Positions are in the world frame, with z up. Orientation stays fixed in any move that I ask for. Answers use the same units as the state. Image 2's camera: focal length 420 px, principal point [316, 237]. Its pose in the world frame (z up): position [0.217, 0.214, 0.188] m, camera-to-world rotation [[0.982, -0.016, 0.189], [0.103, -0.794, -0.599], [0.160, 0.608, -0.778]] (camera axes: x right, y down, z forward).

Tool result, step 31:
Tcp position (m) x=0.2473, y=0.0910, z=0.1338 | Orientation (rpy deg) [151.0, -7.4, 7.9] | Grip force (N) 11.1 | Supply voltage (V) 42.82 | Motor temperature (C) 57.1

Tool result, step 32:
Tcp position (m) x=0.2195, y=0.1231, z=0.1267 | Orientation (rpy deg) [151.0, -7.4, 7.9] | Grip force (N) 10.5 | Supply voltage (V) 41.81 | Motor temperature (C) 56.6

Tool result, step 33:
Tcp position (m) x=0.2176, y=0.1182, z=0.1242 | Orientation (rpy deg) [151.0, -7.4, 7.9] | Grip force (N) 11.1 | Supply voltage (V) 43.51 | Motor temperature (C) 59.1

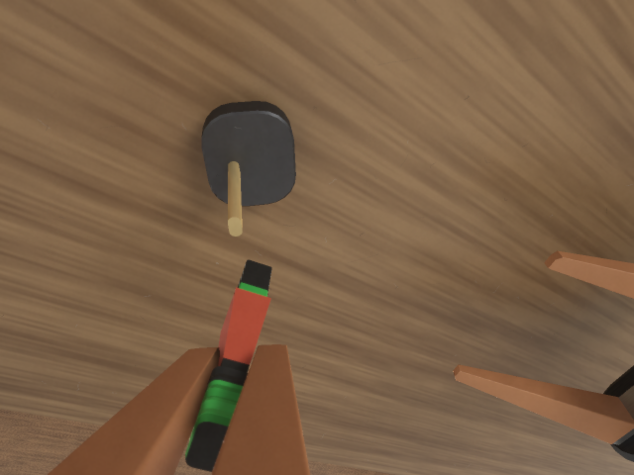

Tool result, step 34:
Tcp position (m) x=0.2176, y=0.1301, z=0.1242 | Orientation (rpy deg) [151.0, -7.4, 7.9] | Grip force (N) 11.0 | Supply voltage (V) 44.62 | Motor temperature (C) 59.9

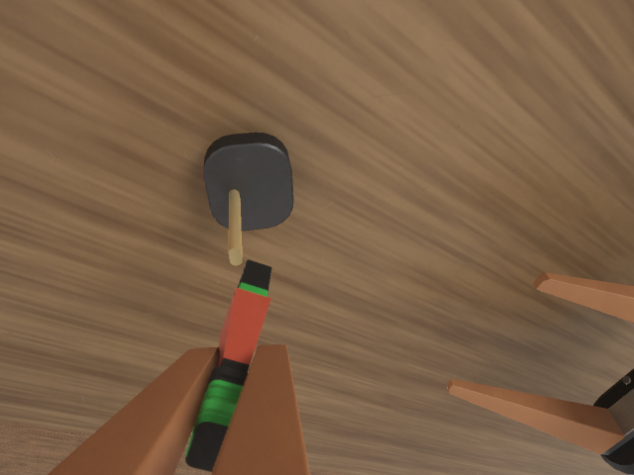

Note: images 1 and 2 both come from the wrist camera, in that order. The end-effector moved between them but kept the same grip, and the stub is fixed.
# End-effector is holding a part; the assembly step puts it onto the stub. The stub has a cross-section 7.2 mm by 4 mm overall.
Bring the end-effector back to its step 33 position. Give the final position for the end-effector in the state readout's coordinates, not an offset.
x=0.2176, y=0.1182, z=0.1242
